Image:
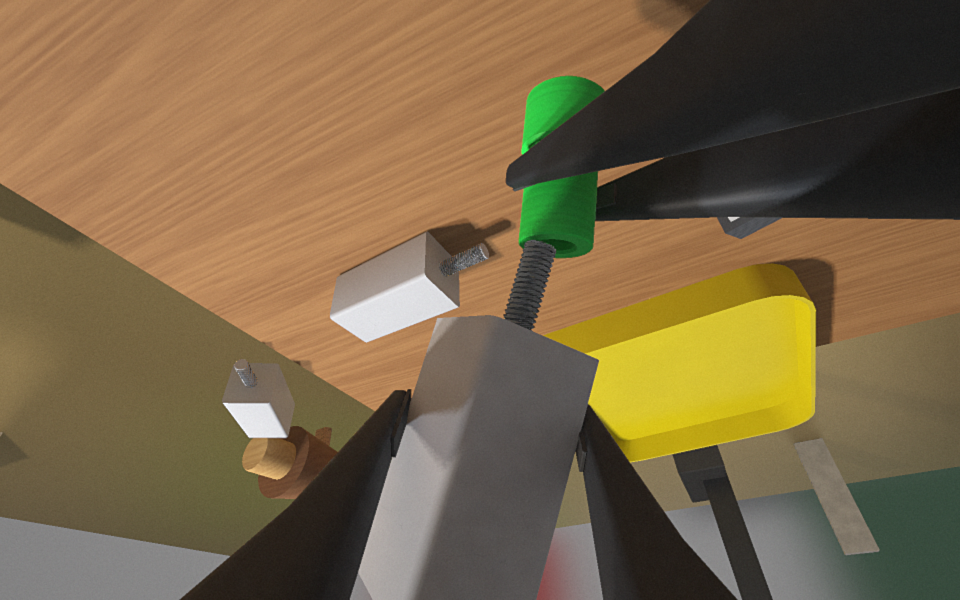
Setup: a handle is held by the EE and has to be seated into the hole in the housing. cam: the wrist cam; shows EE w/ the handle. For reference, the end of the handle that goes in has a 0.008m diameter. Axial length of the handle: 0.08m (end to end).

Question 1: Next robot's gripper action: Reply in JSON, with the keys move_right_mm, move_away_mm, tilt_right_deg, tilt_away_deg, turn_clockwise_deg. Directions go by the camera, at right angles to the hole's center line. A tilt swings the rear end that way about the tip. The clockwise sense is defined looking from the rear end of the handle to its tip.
{"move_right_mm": 3.4, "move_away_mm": 1.6, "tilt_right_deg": 11, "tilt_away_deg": 2, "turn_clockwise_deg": 0}
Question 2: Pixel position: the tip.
[540, 246]
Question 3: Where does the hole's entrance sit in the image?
[555, 246]
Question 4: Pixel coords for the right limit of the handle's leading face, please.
[556, 250]
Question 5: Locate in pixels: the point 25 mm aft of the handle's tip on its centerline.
[511, 346]
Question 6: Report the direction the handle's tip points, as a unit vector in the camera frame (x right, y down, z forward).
[0.29, -0.93, 0.22]
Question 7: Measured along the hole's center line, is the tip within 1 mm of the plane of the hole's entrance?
yes
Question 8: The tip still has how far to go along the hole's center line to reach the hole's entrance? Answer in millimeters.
0.8 mm
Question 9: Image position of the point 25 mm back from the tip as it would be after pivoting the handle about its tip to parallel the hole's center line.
[531, 350]
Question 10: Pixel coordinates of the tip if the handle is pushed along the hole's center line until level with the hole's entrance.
[541, 243]
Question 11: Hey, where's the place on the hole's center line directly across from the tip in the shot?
[554, 250]
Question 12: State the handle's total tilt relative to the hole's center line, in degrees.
11
